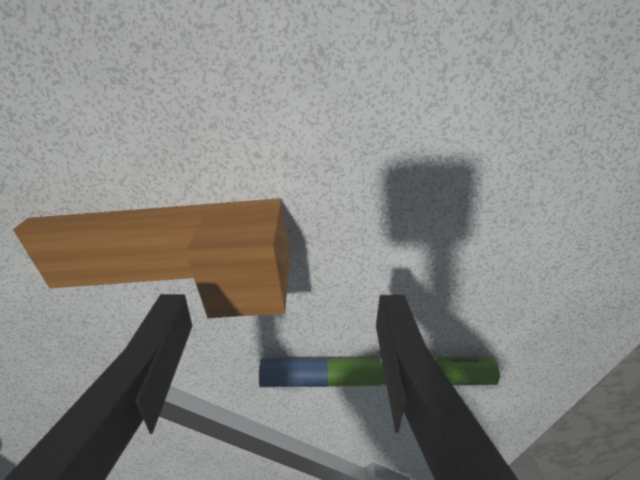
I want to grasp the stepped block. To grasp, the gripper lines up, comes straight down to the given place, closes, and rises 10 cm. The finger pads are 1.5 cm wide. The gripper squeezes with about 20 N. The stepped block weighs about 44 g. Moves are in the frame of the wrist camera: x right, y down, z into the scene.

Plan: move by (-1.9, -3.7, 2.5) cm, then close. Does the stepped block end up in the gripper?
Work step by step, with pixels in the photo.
Open fingertips: (164, 209) and (322, 210)
Their height above the table: 1.5 cm
Way in: clear.
The fingers overlap it by 2.3 cm from their tips.
Width at the pads: 3.2 cm
Once gripped, the pads press on it head-on.
Weight: about 44 g
Center of mass: (194, 252), 3.1 cm horizontally from the middle of where it's gripped
The pads can hold that.
Answer: Yes
